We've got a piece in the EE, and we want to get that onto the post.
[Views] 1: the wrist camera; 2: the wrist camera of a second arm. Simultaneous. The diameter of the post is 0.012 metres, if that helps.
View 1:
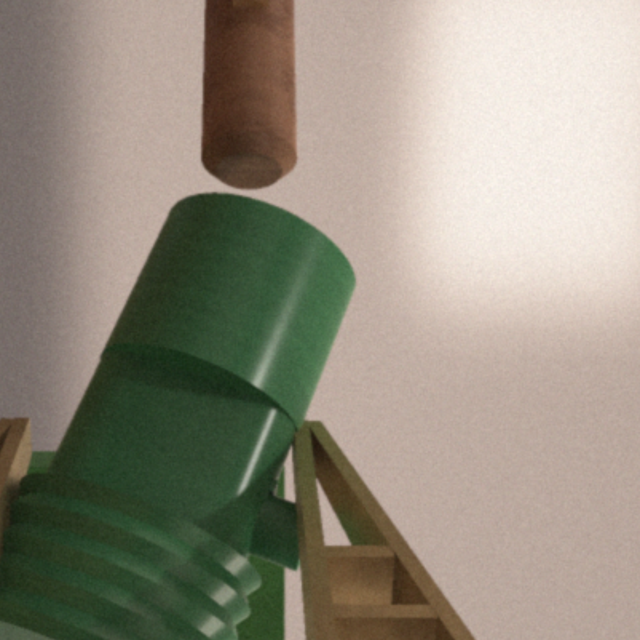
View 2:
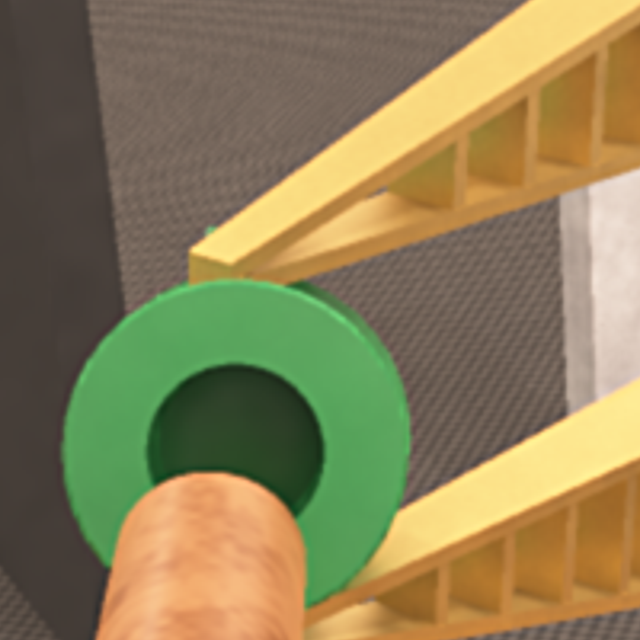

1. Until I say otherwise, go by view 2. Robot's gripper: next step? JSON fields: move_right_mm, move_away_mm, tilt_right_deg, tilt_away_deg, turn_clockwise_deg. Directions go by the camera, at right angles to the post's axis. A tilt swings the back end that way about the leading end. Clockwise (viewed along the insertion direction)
{"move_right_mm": -0.7, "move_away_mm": 1.5, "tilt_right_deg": -1, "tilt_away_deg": -21, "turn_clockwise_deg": 0}
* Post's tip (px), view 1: (249, 171)
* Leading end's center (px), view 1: (261, 252)
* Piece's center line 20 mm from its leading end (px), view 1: (197, 399)
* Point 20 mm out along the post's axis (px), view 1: (248, 315)
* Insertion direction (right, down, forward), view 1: [0.01, -0.88, 0.47]
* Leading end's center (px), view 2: (235, 452)
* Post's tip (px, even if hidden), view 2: (212, 547)
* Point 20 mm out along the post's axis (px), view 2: (228, 427)
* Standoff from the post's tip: 12 mm
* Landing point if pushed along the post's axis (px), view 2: (226, 527)
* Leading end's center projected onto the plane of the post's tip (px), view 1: (260, 167)

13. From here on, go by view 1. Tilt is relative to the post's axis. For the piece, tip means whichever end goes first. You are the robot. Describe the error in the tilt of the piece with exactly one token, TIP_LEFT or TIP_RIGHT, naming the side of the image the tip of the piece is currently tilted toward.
TIP_RIGHT

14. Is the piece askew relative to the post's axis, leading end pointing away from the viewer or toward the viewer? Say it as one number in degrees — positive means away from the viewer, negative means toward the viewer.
-1
